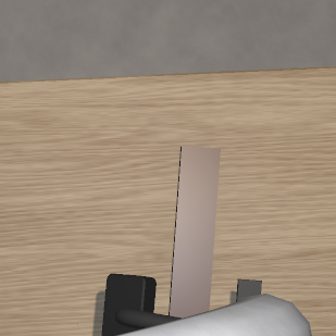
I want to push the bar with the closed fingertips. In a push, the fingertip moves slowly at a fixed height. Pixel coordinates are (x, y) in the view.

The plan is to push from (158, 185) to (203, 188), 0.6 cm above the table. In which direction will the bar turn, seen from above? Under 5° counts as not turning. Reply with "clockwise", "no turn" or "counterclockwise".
clockwise
